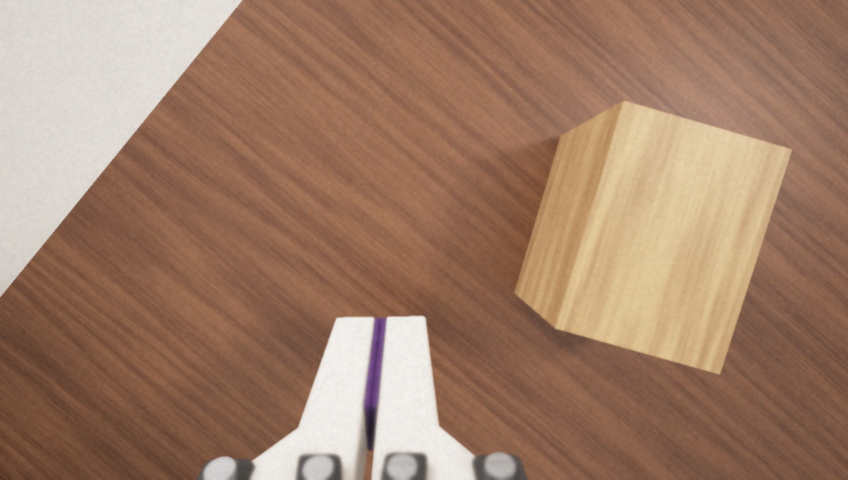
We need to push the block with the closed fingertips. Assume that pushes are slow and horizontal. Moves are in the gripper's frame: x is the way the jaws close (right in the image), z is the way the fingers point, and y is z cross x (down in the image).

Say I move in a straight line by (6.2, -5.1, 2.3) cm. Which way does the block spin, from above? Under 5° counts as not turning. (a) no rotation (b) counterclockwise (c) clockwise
c

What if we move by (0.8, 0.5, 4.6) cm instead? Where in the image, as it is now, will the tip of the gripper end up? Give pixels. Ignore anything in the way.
(417, 260)

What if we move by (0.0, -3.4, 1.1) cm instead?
(377, 189)

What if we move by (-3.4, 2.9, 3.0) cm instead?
(286, 350)
